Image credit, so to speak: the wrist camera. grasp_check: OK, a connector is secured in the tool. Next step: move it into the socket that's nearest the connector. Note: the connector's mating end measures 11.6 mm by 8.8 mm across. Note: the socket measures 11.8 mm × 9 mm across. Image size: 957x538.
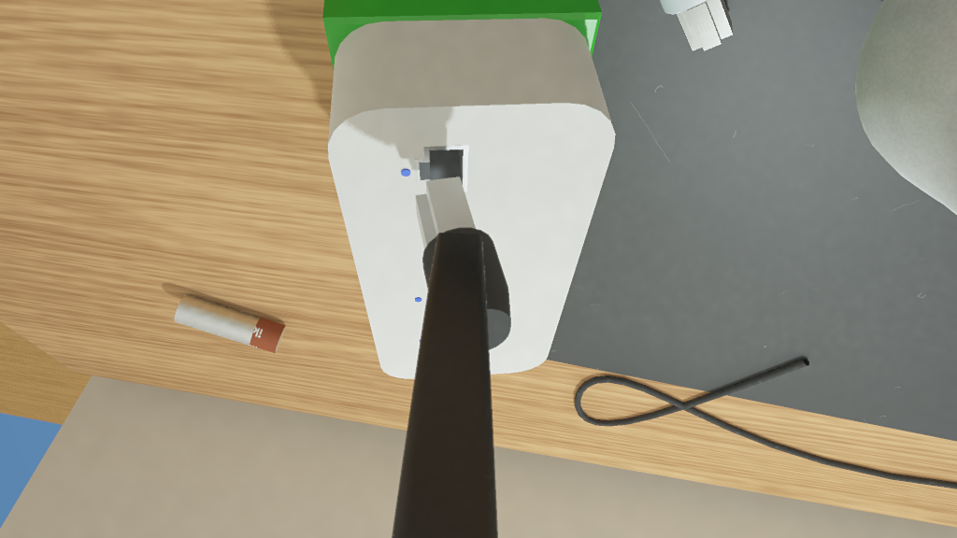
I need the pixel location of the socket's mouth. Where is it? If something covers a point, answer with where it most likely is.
(446, 170)
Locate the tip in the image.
(443, 200)
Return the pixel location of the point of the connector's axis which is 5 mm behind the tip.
(447, 217)
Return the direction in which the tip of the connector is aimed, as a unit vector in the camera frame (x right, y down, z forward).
[-0.22, -0.75, 0.62]
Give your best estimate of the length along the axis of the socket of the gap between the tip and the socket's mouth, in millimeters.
8.2 mm
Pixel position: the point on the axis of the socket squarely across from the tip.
(448, 200)
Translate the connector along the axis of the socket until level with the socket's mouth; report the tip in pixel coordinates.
(440, 170)
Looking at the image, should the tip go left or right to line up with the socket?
right
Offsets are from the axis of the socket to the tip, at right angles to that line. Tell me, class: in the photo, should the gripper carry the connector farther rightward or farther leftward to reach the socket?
It should carry it farther rightward.
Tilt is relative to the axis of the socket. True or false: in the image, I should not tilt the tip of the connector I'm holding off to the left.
True
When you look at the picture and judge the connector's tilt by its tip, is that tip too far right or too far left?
The tip is too far left.
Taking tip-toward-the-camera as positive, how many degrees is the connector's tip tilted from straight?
-6 degrees
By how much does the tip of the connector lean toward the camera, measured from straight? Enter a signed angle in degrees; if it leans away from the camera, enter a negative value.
-6°
